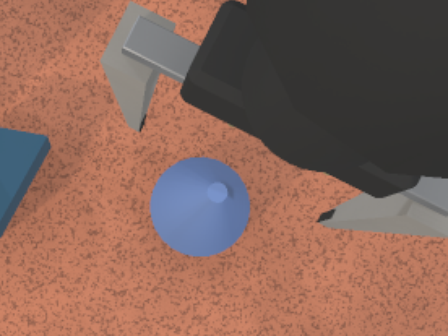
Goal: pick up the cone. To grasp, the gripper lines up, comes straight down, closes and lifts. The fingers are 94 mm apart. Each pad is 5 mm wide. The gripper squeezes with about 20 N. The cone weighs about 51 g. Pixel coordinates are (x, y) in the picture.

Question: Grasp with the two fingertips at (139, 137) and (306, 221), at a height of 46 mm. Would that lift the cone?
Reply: No.
